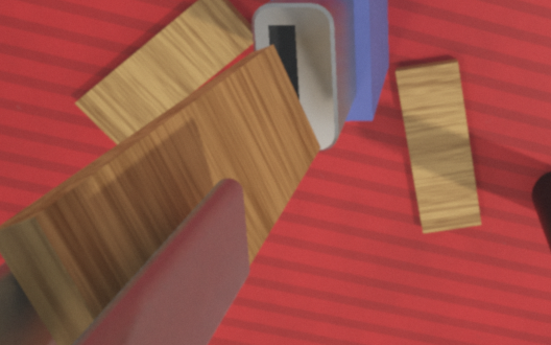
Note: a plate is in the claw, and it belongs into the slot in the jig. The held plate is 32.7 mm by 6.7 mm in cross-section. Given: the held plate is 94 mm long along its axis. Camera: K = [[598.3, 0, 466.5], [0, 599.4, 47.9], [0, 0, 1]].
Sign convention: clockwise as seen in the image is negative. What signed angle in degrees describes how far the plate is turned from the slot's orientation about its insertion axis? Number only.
21.1
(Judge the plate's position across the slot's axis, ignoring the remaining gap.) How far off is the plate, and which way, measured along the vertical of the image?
1.9 mm toward the bottom
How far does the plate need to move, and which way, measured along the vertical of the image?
1.9 mm toward the top
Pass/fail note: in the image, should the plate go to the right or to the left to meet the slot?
To the left
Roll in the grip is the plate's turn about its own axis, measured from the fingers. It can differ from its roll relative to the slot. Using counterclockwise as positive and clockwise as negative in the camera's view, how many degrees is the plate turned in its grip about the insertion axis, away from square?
+21.1°
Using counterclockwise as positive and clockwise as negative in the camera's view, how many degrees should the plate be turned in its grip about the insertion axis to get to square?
-21.1°
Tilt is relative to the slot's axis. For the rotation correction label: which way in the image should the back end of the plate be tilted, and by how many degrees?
Right, 2.9°
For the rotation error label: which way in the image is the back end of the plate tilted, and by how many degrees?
Left, 2.9°
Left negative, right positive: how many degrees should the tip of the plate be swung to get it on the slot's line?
-2.9°
